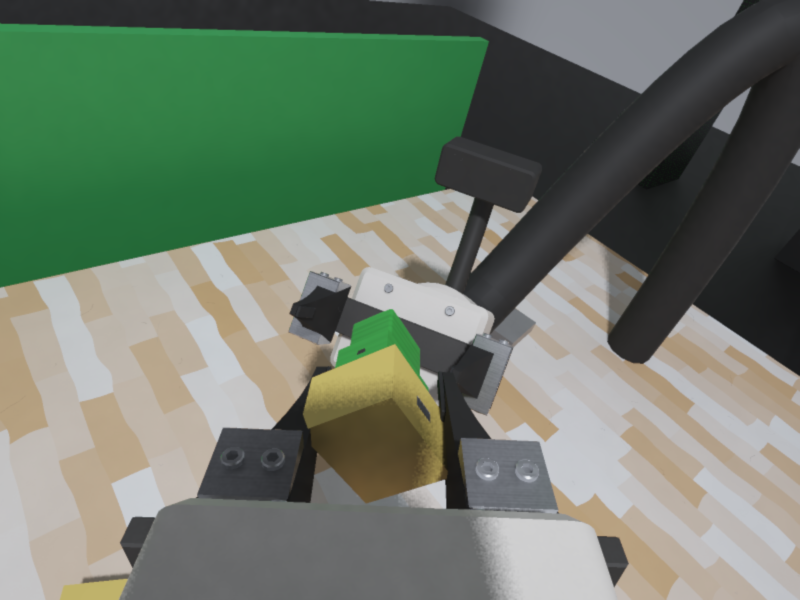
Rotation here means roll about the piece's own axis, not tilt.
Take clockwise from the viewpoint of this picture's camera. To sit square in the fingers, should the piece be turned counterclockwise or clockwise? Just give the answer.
Clockwise
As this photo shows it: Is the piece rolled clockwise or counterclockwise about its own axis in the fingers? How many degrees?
31.6 degrees counterclockwise
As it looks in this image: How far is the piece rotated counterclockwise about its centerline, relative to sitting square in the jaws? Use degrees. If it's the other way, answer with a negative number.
+31.6
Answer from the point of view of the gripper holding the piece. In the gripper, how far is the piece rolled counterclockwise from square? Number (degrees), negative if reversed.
+31.6
